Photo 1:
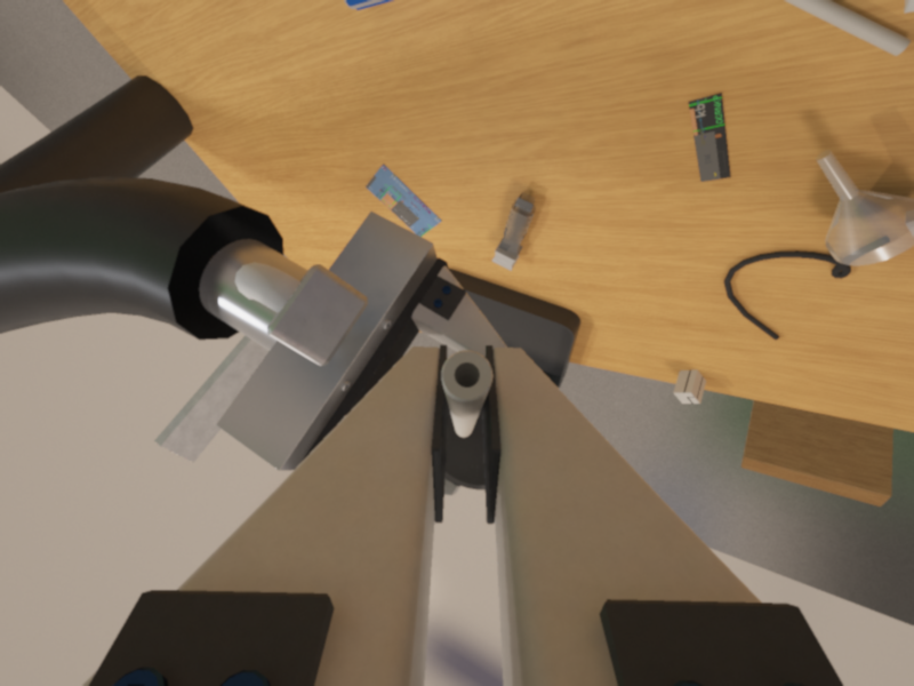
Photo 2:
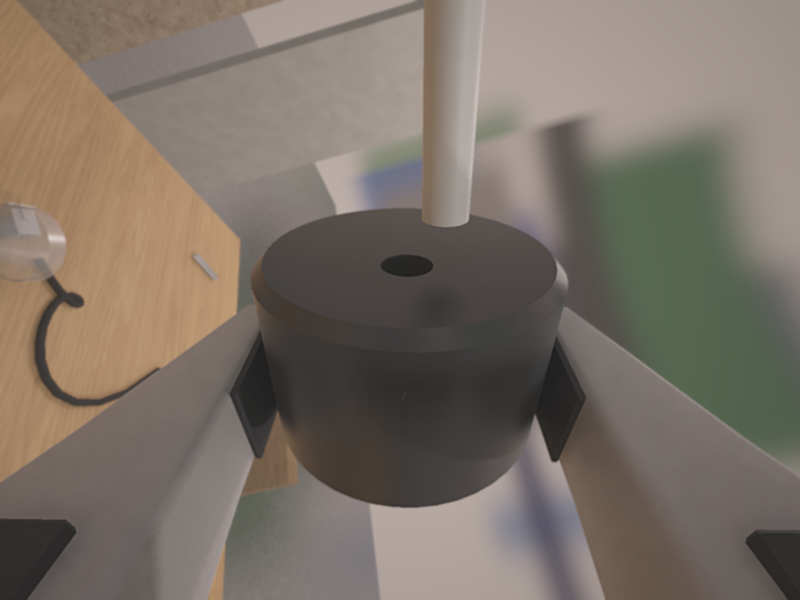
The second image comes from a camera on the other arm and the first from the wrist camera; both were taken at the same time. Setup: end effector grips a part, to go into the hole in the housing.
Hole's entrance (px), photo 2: (406, 265)
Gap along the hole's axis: 7.3 mm
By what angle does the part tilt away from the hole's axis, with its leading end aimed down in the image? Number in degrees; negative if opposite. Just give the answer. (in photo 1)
2
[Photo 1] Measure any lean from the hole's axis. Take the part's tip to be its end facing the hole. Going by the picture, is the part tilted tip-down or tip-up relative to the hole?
tip-down
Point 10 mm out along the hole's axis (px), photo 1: (469, 414)
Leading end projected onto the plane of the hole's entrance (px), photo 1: (463, 428)
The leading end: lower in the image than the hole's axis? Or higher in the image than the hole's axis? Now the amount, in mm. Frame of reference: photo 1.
5.3 mm lower
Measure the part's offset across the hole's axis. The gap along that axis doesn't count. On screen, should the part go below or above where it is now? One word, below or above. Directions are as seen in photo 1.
above
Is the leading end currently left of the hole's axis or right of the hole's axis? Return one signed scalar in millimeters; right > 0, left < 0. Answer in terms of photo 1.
-2.1
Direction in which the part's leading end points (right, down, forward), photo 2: [0.02, 0.85, 0.52]
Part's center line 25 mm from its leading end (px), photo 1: (464, 424)
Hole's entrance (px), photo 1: (468, 416)
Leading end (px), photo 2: (445, 218)
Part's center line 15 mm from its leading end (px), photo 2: (449, 107)
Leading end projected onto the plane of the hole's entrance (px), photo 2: (442, 262)
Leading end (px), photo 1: (463, 428)
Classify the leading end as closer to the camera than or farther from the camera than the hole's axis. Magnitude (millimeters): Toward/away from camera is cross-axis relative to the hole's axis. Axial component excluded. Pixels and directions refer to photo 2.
1.3 mm farther
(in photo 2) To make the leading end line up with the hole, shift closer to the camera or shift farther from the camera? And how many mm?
1.3 mm closer
